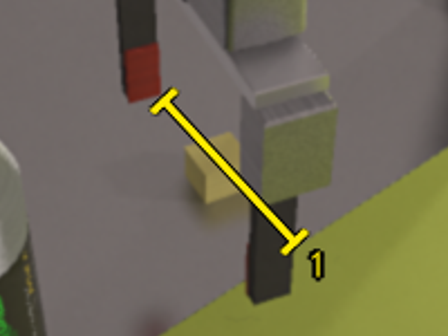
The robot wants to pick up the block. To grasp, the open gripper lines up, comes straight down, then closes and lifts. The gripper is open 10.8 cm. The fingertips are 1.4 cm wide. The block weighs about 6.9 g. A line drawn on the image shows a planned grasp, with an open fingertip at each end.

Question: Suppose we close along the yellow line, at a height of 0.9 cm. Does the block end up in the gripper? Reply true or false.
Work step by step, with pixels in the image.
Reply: Open fingertips: [164, 101] and [294, 241]
Way in: clear.
The fingers overlap it by 0.7 cm from their tips.
Width at the pads: 2.0 cm
Once gripped, the pads press on it head-on.
Weight: about 6.9 g
Center of mass: [218, 167], 0.2 cm horizontally from the middle of where it's gripped
The pads can hold that.
Answer: true
